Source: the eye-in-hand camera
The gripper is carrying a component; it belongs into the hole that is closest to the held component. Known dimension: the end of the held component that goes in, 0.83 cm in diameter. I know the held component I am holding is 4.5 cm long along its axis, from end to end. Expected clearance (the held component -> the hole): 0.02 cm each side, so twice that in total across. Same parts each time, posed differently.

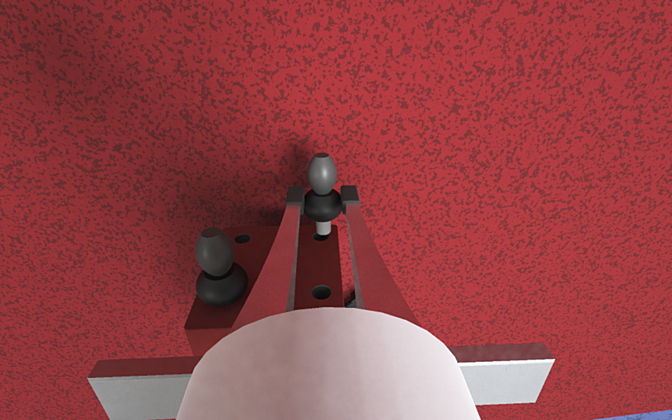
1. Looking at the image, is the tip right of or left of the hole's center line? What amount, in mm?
Right, 1.6 mm

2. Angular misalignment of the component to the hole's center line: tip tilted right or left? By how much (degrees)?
0°

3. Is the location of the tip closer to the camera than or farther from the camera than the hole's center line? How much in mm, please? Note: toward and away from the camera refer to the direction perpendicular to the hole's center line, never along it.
Closer, 0.2 mm

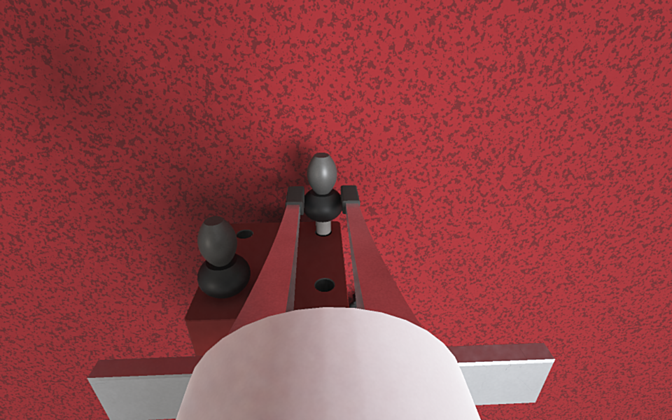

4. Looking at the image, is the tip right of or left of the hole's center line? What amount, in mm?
0.0 mm

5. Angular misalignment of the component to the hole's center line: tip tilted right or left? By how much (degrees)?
0°

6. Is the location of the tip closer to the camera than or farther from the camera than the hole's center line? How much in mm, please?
0.0 mm

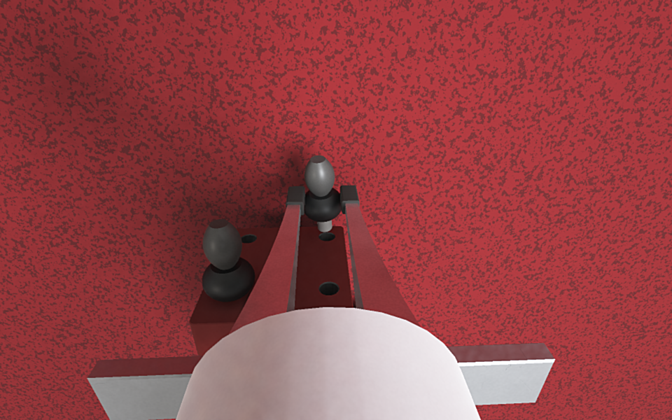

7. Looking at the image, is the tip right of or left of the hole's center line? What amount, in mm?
Left, 1.0 mm

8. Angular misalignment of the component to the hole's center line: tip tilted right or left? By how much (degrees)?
Right, 3°

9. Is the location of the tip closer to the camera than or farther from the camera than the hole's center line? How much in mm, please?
Farther, 4.8 mm

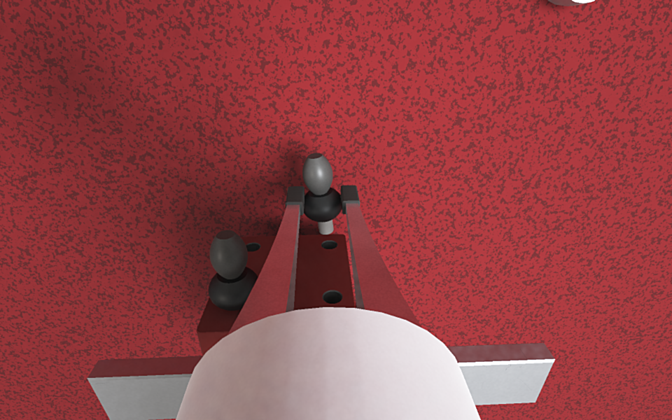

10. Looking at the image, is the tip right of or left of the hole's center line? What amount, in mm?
Left, 1.6 mm

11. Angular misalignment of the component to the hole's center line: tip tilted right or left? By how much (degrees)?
Right, 6°

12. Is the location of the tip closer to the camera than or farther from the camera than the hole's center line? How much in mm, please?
Farther, 0.2 mm

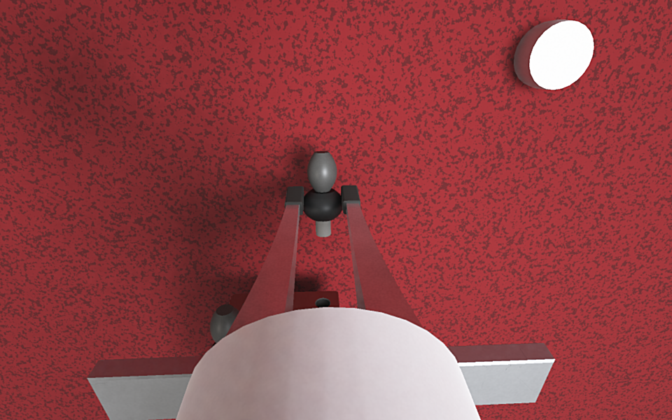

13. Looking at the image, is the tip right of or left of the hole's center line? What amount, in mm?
Right, 1.4 mm

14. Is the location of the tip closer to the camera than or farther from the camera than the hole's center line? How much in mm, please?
Closer, 0.7 mm

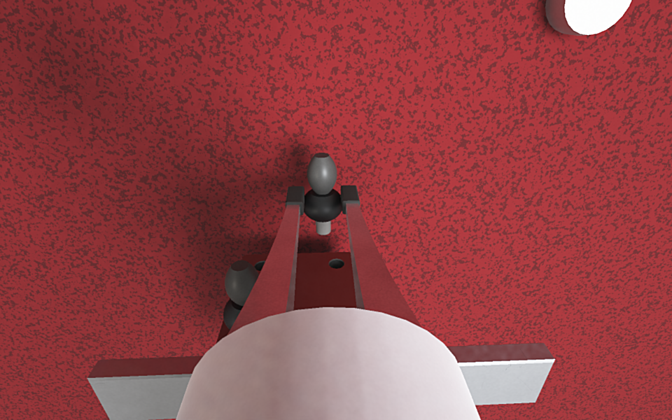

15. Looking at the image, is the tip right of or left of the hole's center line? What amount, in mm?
Left, 7.4 mm

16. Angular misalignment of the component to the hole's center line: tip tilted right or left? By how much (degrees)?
0°

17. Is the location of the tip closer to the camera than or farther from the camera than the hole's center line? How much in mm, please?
Closer, 0.2 mm

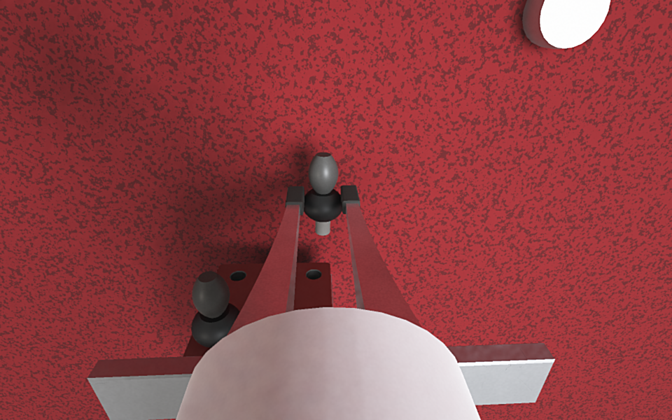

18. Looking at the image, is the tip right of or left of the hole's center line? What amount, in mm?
Right, 5.5 mm

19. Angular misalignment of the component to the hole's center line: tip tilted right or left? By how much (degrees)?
Left, 1°

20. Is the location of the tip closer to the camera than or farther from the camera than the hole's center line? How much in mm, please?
Farther, 3.5 mm

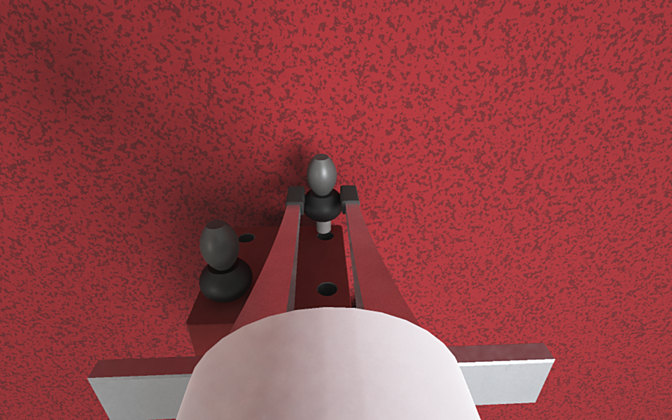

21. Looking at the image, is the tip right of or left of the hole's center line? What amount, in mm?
Left, 1.0 mm

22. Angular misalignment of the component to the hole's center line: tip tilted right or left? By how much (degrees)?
0°

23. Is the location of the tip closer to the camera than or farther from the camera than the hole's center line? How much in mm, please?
Farther, 3.8 mm
